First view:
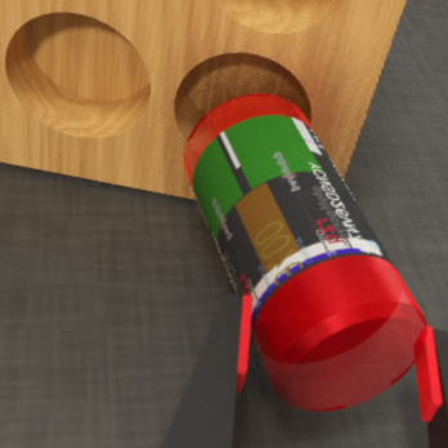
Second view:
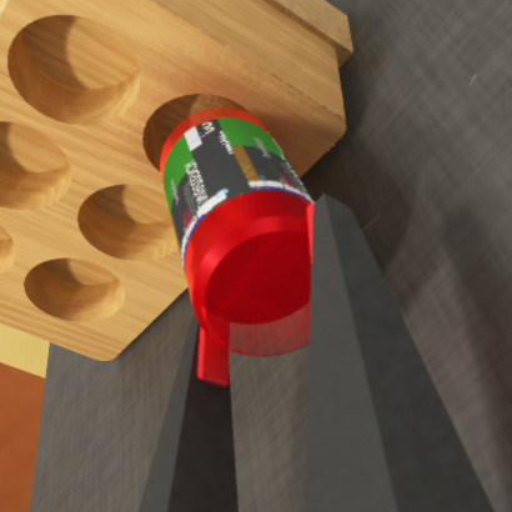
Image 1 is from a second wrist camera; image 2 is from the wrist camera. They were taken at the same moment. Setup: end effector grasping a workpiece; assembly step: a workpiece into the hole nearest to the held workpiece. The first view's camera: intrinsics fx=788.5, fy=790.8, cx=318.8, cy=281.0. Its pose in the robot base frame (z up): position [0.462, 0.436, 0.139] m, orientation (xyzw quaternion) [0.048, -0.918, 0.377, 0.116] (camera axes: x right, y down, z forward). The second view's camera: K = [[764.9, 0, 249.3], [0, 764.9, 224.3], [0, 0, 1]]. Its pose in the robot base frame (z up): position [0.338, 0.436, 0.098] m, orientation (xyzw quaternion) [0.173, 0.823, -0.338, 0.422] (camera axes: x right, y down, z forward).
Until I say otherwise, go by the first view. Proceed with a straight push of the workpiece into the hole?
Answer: Not yet. Swing the workpiece's rear end 22 degrees to the left, pivoting on its leading end. Shift the workpiece 1.4 mm to the left and 4.0 mm toward the viewer. Then guide it straight in.
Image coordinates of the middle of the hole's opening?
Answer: [243, 114]
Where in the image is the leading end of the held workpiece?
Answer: [245, 145]
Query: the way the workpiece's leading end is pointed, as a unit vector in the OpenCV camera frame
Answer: [-0.36, -0.71, 0.60]
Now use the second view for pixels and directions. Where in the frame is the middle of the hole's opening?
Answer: [203, 143]
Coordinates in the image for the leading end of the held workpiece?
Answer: [218, 161]
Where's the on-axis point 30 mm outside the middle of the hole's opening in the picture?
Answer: [198, 221]
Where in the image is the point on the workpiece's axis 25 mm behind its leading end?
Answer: [234, 200]
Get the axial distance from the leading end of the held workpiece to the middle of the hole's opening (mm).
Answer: 6.5 mm
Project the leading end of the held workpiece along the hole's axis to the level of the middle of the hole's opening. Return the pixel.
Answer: [218, 146]
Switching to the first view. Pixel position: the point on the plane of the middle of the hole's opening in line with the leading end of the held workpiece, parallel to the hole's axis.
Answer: [247, 129]
